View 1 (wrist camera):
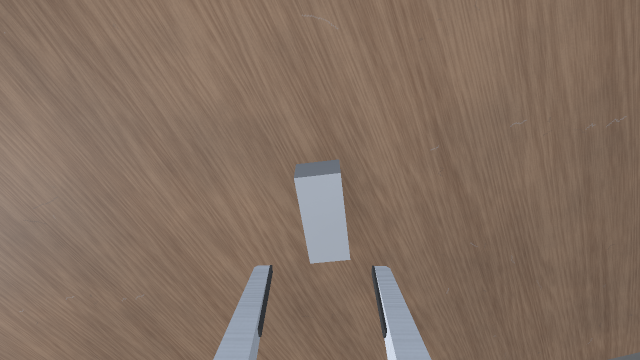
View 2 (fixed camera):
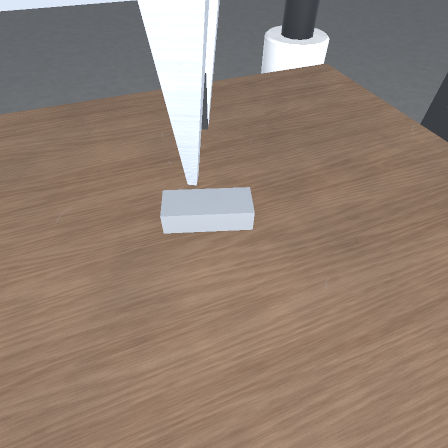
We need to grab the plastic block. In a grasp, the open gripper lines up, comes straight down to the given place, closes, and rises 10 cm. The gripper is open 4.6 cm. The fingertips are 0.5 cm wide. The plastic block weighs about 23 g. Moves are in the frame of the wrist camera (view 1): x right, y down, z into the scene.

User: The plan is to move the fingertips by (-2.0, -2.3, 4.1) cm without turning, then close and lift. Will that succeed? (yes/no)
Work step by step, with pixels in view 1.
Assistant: Open fingertips: (249, 211) and (327, 211)
Their height above the table: 1.0 cm
Way in: a finger hits the plastic block at (328, 215).
Answer: no
